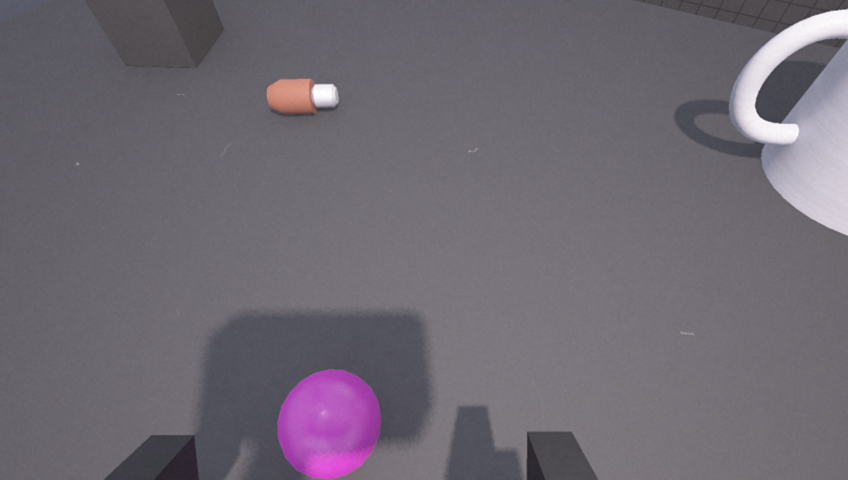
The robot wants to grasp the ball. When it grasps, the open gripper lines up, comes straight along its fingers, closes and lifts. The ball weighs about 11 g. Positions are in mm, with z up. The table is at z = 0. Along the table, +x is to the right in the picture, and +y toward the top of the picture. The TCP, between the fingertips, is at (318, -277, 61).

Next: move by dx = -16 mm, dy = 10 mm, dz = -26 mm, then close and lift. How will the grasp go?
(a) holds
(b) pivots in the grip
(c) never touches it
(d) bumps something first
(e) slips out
c

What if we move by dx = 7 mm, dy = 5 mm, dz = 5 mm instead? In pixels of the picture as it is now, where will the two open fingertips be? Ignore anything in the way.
(229, 433) and (560, 430)

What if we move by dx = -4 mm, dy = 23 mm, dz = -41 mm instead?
(265, 407) and (483, 405)
